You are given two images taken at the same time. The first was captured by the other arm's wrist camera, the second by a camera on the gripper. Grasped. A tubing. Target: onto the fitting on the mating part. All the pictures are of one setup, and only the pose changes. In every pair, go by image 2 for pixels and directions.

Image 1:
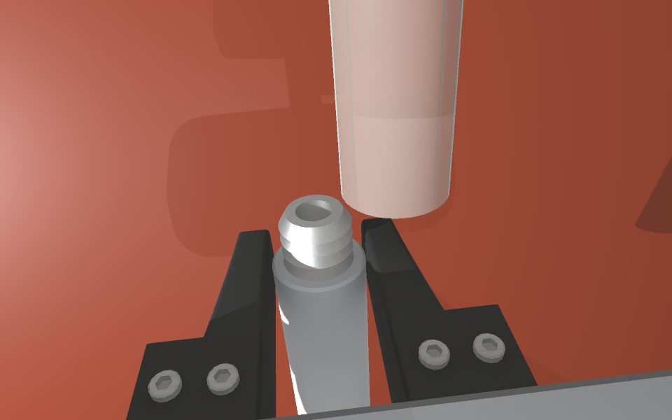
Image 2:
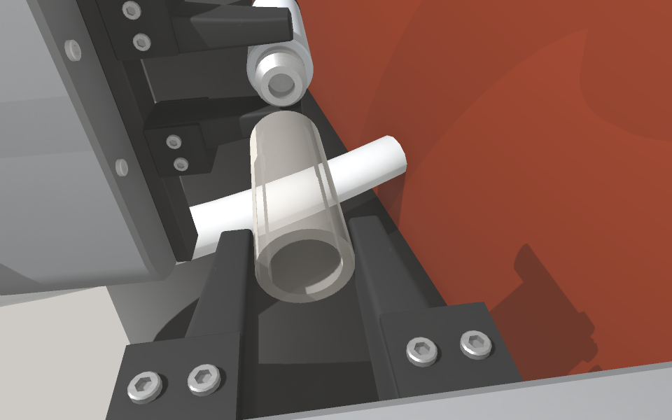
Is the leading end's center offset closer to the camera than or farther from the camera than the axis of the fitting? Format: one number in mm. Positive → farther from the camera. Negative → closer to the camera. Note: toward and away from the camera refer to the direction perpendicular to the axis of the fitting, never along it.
16
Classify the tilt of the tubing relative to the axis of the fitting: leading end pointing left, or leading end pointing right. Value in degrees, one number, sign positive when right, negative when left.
-2
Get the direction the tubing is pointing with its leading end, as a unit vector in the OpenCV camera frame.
[-0.16, -0.59, 0.79]

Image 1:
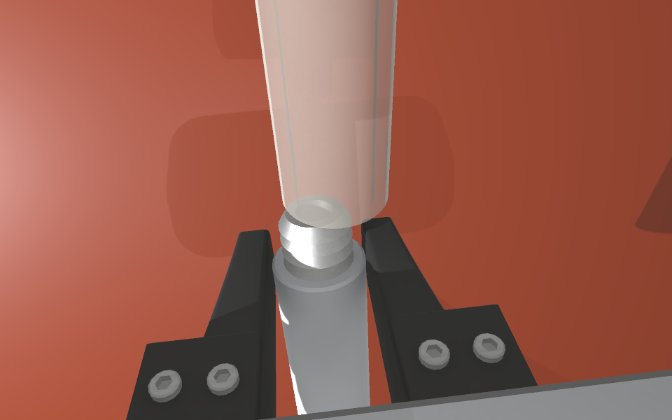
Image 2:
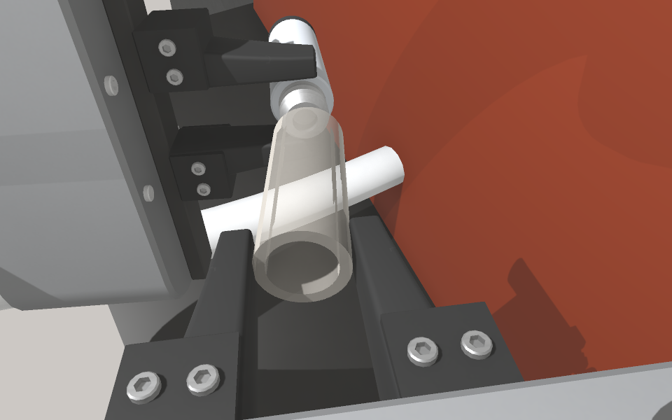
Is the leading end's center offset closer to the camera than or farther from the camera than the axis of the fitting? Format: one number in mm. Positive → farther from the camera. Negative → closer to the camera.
4
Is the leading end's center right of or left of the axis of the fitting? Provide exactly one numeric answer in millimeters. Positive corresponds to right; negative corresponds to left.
0
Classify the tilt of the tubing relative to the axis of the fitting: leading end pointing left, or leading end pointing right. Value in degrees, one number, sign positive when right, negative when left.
6
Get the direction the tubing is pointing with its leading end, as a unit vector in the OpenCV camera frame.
[-0.02, -0.62, 0.79]

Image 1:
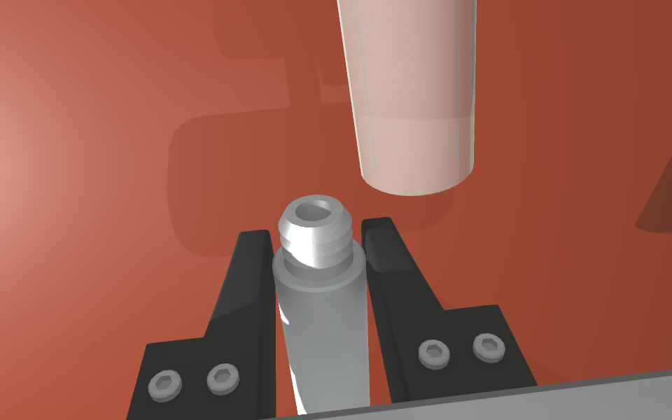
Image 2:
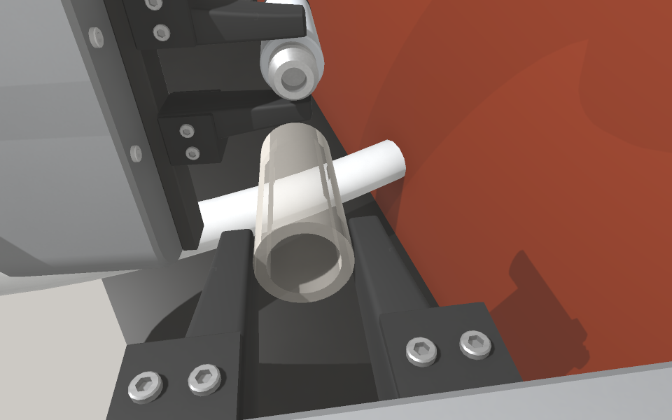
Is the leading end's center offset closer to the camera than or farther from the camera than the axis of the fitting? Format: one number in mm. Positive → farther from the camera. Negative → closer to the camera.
20
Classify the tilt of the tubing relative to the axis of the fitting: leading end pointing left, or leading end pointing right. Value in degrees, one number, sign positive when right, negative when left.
0
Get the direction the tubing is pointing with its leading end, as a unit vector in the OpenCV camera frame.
[-0.11, -0.52, 0.85]

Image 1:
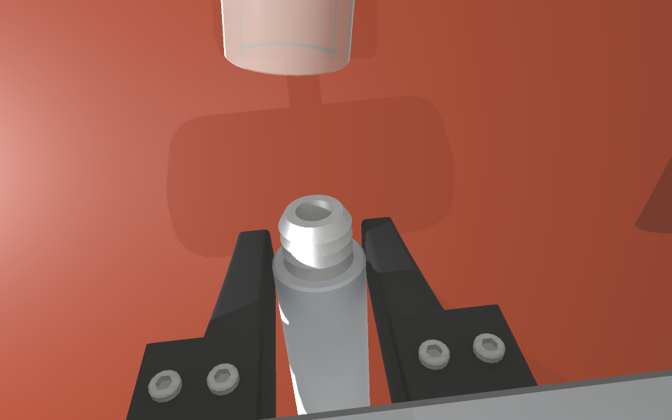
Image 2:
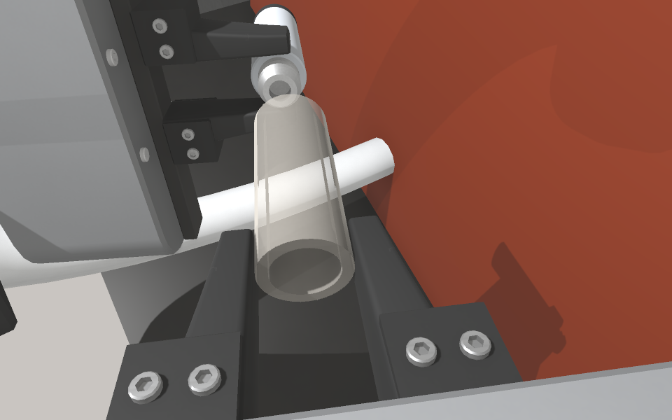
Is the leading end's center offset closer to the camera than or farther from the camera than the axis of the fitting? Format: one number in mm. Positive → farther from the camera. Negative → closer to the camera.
-2
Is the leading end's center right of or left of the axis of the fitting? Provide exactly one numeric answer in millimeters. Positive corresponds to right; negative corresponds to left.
2
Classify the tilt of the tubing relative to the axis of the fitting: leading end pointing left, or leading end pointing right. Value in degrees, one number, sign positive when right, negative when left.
0
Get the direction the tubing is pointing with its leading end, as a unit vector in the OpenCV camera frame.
[-0.13, -0.70, 0.71]

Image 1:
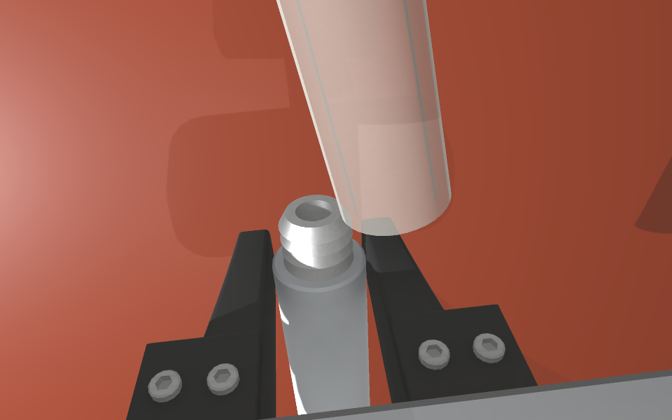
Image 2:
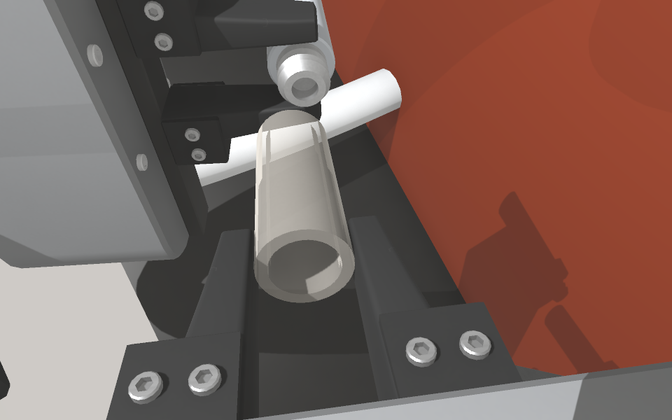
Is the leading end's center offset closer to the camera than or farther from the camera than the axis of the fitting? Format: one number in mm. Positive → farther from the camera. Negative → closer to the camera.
15
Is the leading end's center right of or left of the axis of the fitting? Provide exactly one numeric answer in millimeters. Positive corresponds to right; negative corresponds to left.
-5
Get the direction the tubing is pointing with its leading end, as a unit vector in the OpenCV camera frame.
[-0.12, -0.60, 0.79]

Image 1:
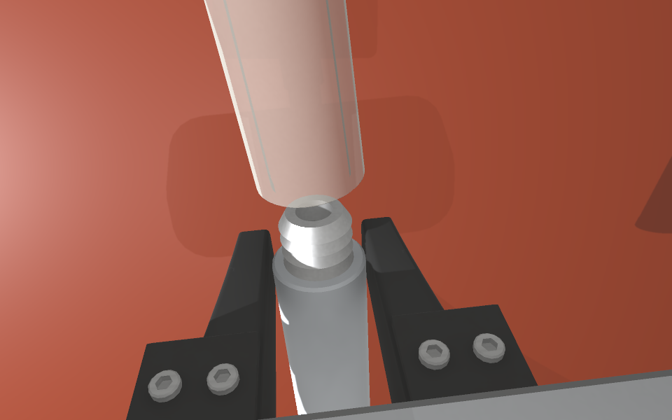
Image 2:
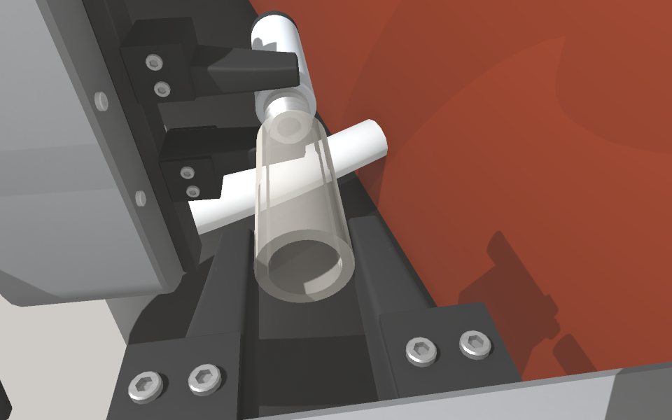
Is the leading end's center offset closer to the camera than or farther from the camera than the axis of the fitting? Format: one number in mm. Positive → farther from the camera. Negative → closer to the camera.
0
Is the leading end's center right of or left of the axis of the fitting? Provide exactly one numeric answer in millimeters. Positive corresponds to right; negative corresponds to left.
0
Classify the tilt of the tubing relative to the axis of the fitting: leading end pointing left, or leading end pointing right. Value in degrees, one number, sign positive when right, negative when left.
2
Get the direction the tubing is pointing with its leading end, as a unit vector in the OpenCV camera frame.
[-0.12, -0.60, 0.79]
